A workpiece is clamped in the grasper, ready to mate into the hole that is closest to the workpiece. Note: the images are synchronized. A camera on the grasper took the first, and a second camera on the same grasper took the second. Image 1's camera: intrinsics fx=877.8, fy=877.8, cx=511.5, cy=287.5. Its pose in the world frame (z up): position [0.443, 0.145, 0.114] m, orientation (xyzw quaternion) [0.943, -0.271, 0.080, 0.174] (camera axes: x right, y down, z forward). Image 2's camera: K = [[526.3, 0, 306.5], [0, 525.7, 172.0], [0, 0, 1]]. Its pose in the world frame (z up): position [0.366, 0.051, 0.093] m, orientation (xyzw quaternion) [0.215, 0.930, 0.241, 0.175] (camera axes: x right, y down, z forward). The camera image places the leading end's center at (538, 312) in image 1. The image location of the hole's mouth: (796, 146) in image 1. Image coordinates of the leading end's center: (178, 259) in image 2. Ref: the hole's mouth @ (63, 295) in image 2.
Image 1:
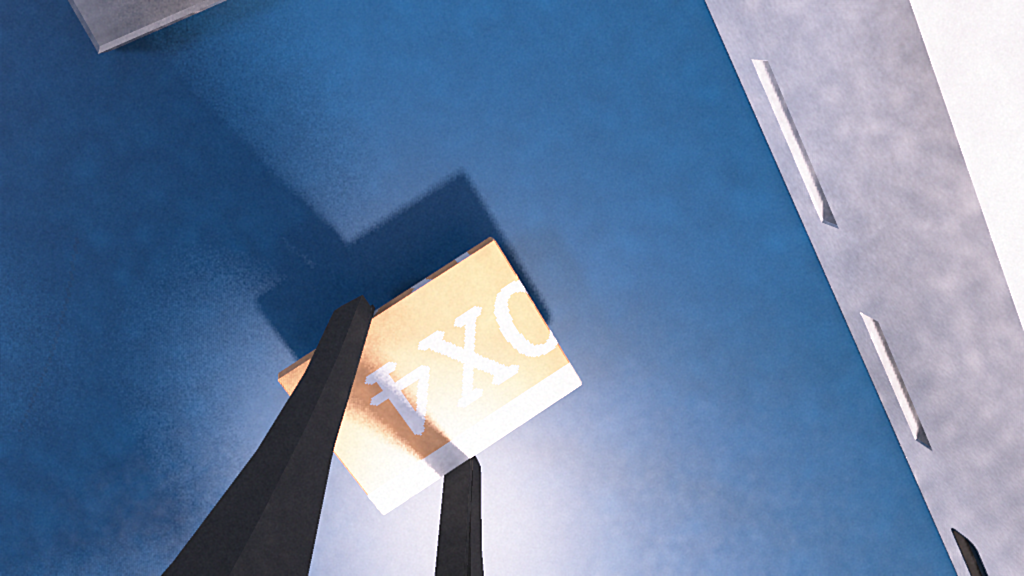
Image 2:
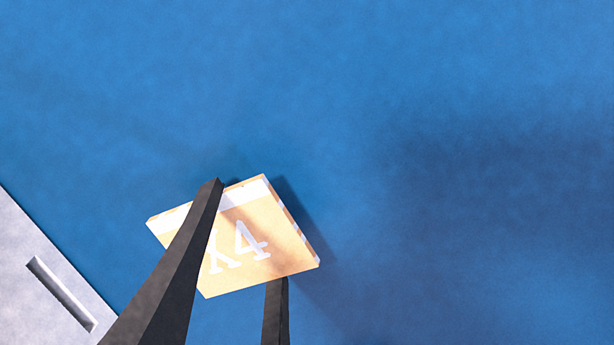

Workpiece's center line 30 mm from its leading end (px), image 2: (284, 224)
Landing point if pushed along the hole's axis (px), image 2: (63, 297)
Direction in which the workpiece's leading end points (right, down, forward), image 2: [-0.84, 0.32, 0.43]
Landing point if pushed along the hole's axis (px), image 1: (797, 145)
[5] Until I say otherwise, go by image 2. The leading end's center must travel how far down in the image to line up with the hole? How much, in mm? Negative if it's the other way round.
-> 0
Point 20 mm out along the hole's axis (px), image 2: (115, 278)
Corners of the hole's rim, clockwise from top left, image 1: (753, 61), (767, 62), (837, 226), (822, 221)
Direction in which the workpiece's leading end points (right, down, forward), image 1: [0.84, -0.54, 0.05]
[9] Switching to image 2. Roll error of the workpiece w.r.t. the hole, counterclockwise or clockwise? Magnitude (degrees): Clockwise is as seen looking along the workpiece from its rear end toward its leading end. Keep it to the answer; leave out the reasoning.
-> 0 degrees
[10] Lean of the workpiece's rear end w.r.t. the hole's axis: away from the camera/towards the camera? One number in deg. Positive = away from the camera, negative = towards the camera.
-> 0
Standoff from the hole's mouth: 41 mm
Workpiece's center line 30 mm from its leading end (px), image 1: (344, 438)
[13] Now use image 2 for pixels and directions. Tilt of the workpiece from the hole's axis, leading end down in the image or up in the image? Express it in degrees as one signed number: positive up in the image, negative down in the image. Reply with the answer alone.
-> 0
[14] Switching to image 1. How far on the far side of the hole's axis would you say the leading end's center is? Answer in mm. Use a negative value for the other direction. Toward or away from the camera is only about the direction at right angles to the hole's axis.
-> 0
